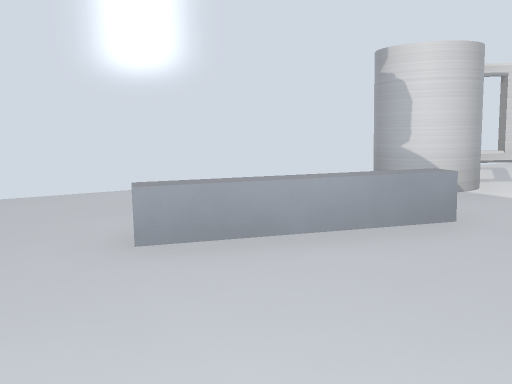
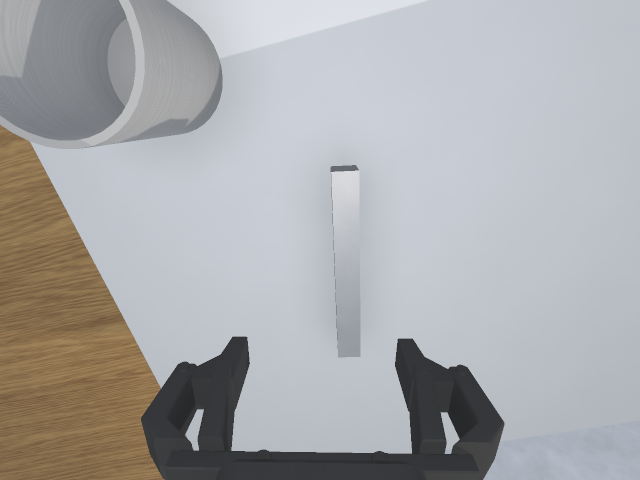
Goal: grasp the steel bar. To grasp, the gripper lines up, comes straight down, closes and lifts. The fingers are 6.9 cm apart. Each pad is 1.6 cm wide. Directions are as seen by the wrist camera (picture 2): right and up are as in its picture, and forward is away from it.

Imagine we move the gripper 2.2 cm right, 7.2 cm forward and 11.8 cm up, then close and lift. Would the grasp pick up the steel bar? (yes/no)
no

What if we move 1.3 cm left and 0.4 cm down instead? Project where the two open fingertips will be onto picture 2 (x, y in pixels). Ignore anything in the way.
(220, 360) and (367, 362)

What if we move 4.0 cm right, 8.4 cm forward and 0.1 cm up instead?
(328, 310) and (424, 310)
